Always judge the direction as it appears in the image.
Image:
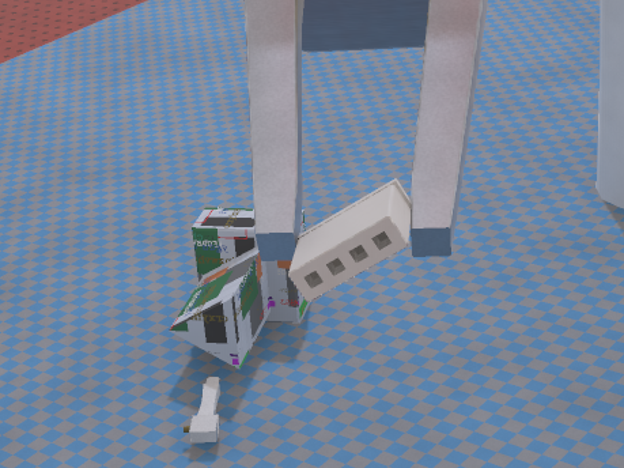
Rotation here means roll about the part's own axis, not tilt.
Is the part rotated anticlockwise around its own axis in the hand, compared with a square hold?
Yes
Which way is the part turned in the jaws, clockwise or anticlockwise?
Anticlockwise
